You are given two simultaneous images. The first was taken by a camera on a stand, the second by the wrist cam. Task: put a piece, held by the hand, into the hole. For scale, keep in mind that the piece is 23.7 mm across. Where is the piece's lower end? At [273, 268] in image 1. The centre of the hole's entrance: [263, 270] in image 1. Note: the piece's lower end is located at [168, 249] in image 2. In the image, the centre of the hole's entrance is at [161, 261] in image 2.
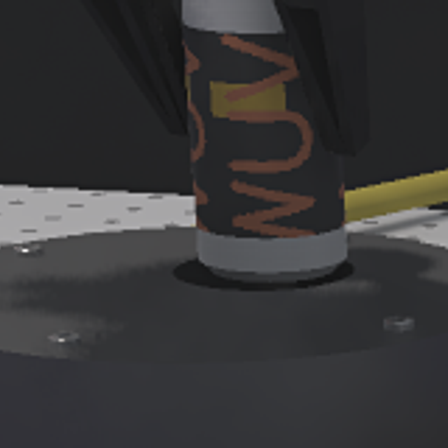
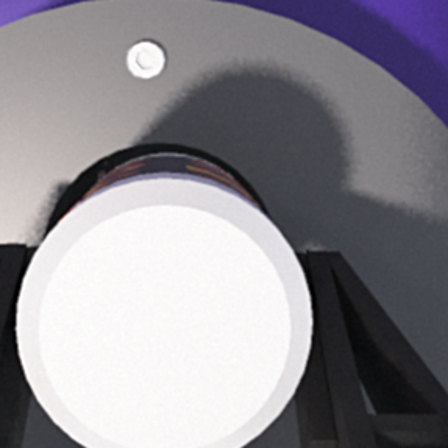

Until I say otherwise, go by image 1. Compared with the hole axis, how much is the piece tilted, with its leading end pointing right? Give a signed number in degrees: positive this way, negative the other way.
0.0
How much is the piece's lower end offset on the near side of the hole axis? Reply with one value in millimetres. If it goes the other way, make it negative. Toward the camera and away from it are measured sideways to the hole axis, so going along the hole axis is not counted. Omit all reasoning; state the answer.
-0.7
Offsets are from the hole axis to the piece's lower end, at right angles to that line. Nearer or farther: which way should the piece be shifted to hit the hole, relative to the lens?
Nearer
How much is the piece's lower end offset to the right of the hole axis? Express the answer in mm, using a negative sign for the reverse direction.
+1.6
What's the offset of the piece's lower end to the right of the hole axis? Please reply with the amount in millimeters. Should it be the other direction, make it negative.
+1.6
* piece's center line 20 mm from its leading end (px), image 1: [266, 144]
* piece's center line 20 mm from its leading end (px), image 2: [167, 274]
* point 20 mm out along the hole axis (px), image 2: [159, 287]
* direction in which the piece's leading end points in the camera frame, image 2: [-0.08, -0.09, 0.99]
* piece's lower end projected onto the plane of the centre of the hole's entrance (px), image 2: [168, 249]
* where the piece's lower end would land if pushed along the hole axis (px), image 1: [273, 269]
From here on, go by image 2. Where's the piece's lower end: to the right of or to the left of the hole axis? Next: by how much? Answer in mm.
0.9 mm right
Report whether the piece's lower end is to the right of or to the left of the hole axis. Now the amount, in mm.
0.9 mm right
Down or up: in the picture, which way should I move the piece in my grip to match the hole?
down
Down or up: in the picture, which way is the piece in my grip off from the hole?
up
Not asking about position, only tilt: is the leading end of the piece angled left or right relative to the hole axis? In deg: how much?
0.0°
